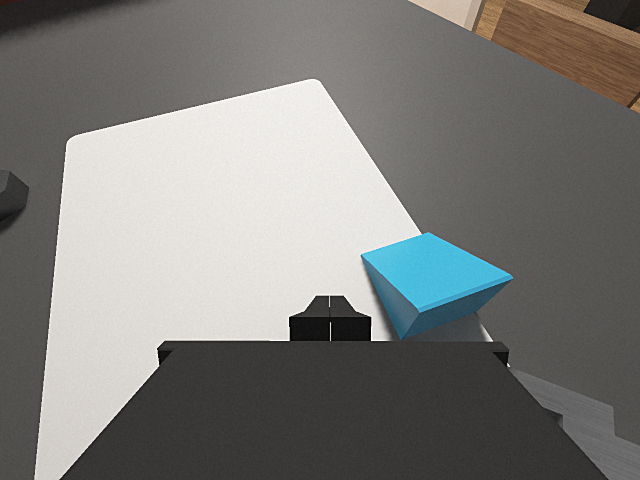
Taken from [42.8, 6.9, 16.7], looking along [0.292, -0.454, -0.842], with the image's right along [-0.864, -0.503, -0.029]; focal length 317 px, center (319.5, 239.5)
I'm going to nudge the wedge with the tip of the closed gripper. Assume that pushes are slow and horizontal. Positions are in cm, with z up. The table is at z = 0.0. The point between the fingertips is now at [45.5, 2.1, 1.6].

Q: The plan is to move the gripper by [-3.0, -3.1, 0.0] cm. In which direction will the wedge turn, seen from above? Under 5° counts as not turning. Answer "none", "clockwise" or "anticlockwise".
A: none
